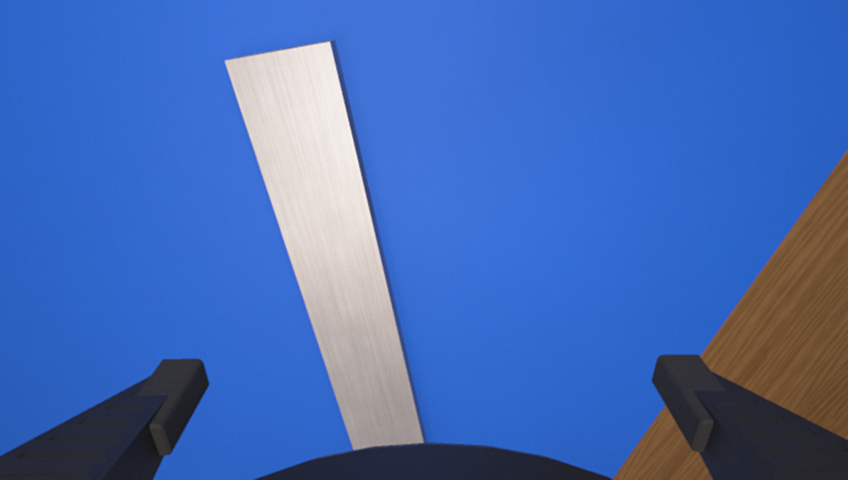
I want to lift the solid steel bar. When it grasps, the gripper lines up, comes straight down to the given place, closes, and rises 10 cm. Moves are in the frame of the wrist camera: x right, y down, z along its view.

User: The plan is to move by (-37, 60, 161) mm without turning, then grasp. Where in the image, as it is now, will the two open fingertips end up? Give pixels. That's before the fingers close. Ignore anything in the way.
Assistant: (269, 399) and (451, 398)

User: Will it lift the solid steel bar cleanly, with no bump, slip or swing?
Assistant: No

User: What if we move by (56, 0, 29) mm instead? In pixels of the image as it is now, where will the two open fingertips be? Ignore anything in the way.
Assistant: (444, 344) and (799, 341)

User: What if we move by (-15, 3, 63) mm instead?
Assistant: (244, 332) and (529, 329)

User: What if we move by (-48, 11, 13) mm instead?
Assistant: (45, 401) and (443, 398)

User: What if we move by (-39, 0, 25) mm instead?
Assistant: (107, 347) and (471, 344)

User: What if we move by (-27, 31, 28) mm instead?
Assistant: (156, 453) and (513, 451)

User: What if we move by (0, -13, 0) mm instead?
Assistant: (207, 314) and (653, 310)

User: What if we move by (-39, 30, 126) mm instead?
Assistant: (243, 362) and (452, 361)
